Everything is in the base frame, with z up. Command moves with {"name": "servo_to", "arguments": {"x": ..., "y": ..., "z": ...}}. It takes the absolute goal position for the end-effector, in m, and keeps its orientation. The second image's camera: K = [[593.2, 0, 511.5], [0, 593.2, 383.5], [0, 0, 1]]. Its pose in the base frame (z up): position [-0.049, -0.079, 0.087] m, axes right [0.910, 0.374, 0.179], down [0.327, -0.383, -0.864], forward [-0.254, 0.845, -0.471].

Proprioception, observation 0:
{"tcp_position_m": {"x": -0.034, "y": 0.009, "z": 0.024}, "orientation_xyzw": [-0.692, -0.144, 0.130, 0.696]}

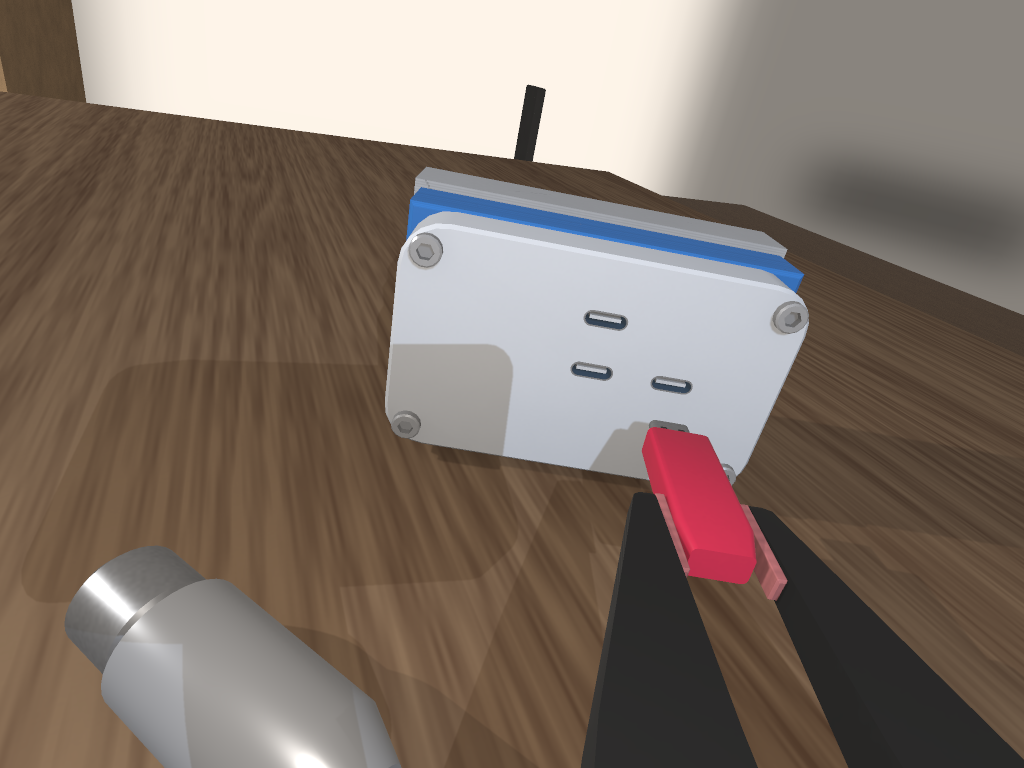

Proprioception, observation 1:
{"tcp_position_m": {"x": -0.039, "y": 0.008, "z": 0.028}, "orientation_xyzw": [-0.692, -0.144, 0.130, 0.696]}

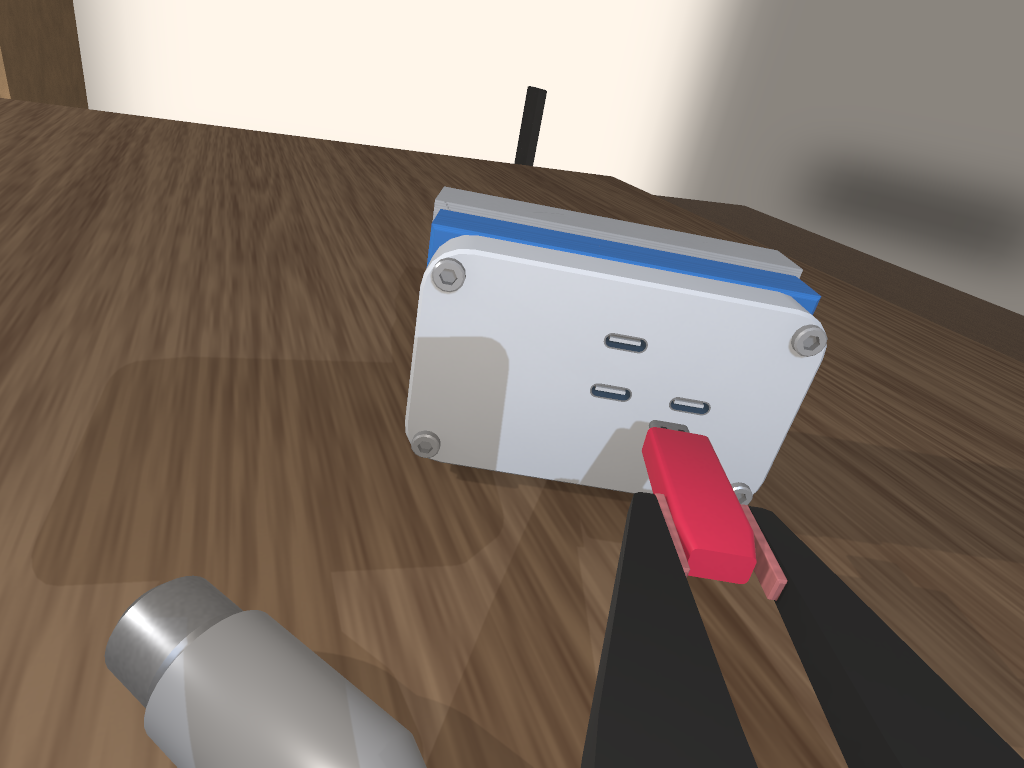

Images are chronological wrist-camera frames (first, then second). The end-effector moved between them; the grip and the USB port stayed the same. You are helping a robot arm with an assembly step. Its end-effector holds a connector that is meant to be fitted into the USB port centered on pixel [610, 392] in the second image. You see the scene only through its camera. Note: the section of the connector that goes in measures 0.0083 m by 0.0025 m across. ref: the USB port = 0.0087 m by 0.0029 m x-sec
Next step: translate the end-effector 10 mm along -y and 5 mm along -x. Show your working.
Now at {"x": -0.039, "y": 0.008, "z": 0.028}
Move by {"x": -0.005, "y": -0.010, "z": 0.000}
x: -0.039 - 0.005 = -0.044
y: 0.008 - 0.010 = -0.002
z: 0.028 + 0.000 = 0.028
So: {"name": "servo_to", "arguments": {"x": -0.044, "y": -0.002, "z": 0.028}}

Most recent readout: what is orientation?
[-0.692, -0.144, 0.130, 0.696]

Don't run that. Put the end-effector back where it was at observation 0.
{"name": "servo_to", "arguments": {"x": -0.034, "y": 0.009, "z": 0.024}}

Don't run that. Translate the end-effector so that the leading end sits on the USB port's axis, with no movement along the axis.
{"name": "servo_to", "arguments": {"x": -0.050, "y": 0.004, "z": 0.030}}
